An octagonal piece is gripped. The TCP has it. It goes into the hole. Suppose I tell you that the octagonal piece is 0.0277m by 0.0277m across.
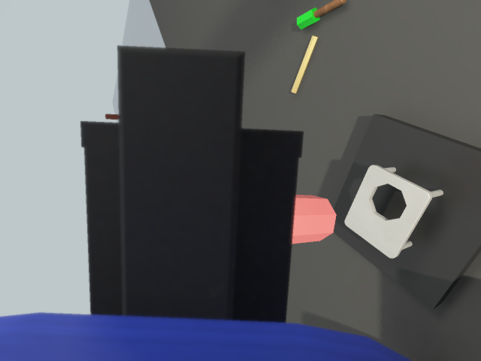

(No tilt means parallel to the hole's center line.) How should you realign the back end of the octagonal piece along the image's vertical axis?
Tilt it down
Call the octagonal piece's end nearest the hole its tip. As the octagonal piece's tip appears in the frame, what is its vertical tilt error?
Tip tilted down
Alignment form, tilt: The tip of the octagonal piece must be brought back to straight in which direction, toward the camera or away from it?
The tip must be brought back 5° toward the camera.
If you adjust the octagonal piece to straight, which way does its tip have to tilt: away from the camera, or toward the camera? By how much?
Toward the camera, 5 degrees
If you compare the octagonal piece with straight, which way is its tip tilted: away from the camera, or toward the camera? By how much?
Away from the camera, 5 degrees
